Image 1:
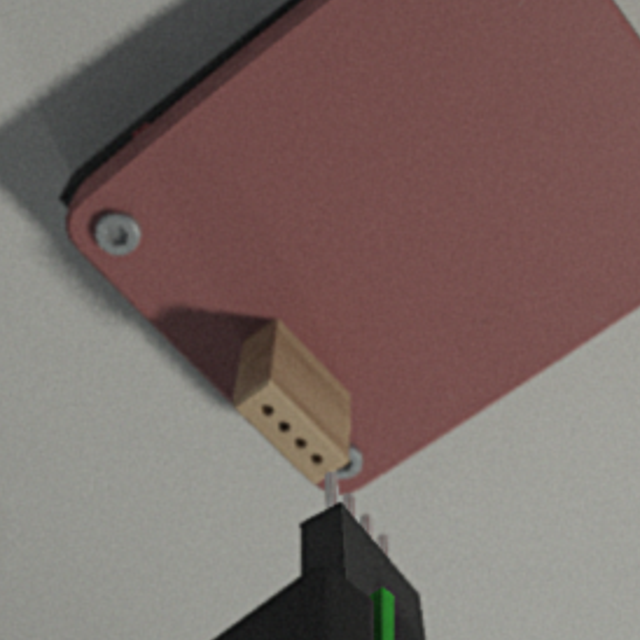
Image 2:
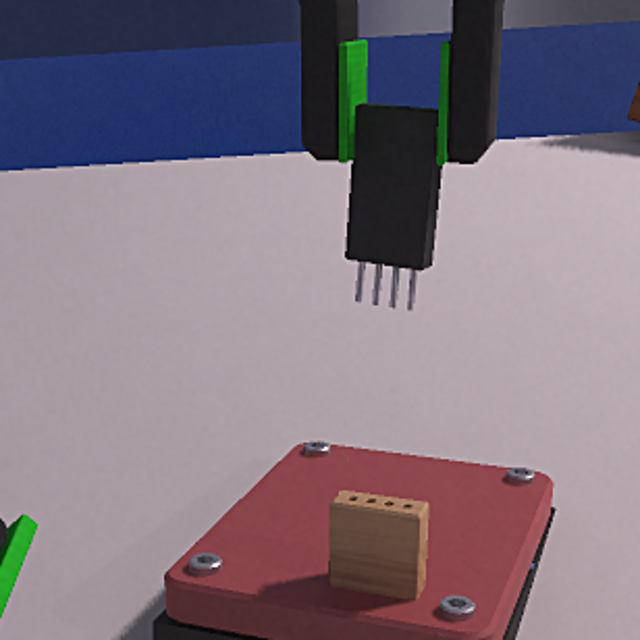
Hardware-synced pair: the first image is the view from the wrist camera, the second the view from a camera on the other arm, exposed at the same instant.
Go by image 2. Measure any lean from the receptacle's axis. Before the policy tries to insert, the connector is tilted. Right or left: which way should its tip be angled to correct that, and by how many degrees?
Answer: Right, 3 degrees

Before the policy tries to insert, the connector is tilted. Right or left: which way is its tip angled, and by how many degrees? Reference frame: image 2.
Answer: Left, 3 degrees

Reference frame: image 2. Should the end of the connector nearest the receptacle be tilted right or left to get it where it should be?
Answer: right

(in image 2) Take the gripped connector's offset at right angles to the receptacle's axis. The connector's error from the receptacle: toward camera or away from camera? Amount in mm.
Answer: Away from camera, 11.7 mm.

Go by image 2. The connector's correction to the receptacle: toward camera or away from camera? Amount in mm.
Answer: Toward camera, 11.7 mm.

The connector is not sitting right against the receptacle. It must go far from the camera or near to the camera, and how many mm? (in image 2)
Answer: Near to the camera, by 11.7 mm.
